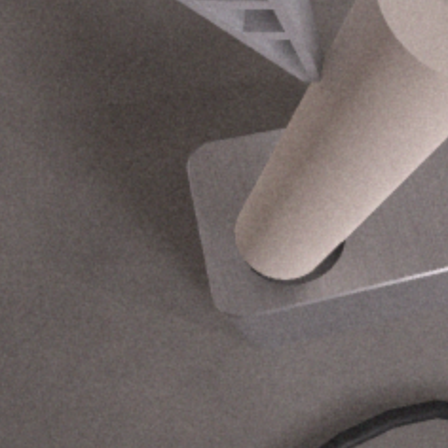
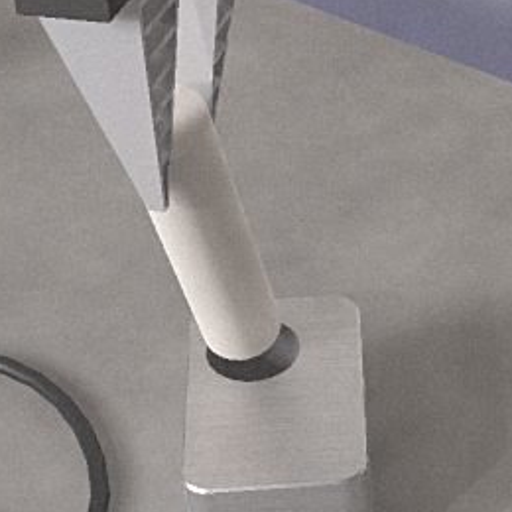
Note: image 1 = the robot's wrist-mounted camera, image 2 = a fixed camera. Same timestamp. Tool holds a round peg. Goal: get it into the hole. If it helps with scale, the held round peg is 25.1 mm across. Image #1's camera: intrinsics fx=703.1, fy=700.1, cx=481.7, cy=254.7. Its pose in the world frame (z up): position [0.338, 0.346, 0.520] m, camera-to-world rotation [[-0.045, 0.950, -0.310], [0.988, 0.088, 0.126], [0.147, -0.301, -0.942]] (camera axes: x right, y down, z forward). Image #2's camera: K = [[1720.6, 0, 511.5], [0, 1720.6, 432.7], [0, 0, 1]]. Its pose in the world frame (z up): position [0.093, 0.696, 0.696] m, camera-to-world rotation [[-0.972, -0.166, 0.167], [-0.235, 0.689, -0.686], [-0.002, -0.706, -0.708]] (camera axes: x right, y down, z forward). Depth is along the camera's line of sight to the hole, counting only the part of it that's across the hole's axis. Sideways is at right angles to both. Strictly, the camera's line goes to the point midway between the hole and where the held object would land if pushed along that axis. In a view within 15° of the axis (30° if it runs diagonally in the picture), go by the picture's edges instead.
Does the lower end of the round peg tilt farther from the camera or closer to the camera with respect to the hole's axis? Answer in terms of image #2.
farther
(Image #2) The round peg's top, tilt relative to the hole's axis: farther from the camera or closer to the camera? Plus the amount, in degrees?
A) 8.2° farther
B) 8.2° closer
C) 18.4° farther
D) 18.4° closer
D
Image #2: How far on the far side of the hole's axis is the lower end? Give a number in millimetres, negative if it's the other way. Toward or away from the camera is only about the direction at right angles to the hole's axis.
+2.7
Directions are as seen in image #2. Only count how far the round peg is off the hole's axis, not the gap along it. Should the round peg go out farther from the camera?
No
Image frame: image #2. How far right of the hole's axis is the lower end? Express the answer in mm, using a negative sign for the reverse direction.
-2.4
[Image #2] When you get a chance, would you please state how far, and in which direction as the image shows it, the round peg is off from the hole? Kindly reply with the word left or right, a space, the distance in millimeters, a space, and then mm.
left 2.4 mm
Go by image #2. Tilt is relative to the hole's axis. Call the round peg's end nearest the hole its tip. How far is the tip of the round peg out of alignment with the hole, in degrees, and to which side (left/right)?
6.6 degrees, right
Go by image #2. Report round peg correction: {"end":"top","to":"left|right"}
{"end":"top","to":"right"}
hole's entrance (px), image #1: (292, 234)
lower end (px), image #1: (282, 235)
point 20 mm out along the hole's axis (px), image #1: (284, 209)
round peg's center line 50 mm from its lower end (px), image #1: (336, 164)
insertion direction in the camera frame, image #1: [-0.15, 0.30, 0.94]
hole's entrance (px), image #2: (253, 349)
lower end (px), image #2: (241, 325)
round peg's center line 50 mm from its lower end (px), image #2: (209, 242)
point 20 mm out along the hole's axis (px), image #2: (246, 302)
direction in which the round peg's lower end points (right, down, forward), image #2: [0.05, 0.43, 0.90]
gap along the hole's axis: 8.6 mm
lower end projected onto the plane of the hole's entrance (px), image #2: (244, 345)
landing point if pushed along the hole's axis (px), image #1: (286, 245)
